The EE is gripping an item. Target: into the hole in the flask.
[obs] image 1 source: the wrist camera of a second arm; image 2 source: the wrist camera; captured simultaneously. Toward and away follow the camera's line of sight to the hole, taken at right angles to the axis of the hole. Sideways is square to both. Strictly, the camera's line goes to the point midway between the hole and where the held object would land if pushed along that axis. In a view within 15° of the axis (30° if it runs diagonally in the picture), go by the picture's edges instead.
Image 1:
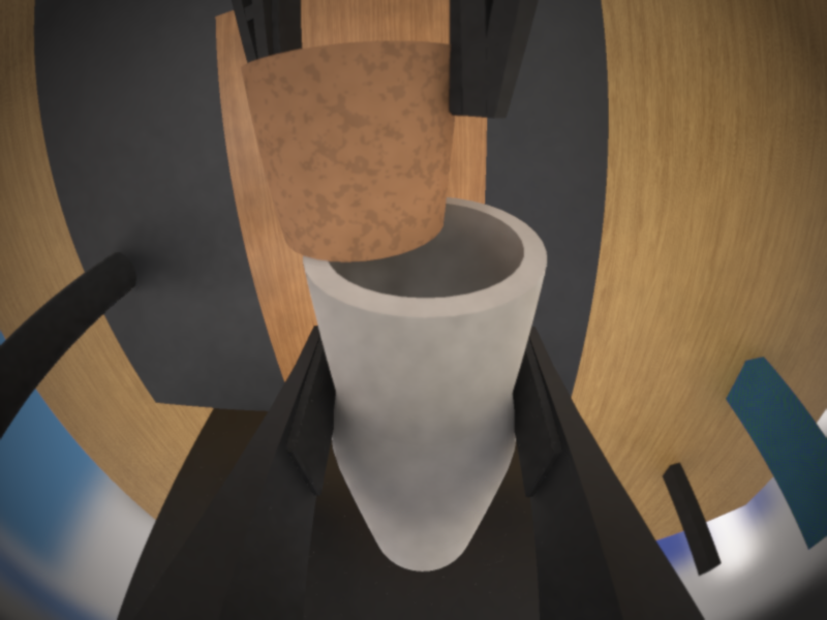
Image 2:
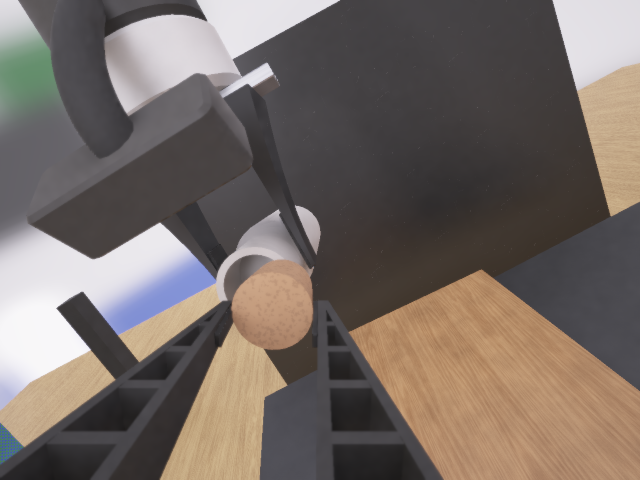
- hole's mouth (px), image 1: [424, 238]
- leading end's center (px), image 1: [363, 220]
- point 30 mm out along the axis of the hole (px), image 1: [424, 14]
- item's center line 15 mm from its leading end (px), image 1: [355, 125]
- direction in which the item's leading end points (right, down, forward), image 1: [0.01, 0.76, 0.65]
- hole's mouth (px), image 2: [256, 286]
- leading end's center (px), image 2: [282, 288]
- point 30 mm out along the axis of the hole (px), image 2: [237, 314]
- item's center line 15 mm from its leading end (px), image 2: [276, 300]
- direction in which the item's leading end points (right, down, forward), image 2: [0.04, -0.18, 0.98]
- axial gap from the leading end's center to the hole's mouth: 0.3 mm
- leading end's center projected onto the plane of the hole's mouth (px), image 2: [282, 288]
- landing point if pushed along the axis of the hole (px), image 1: [363, 222]

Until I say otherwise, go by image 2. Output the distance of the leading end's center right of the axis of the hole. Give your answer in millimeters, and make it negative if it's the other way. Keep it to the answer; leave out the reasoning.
9.9

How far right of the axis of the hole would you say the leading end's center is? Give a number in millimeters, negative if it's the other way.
9.9

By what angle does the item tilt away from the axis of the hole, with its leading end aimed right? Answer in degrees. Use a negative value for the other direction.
0

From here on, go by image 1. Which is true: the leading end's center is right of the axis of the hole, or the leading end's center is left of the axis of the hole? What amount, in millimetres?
9.0 mm left
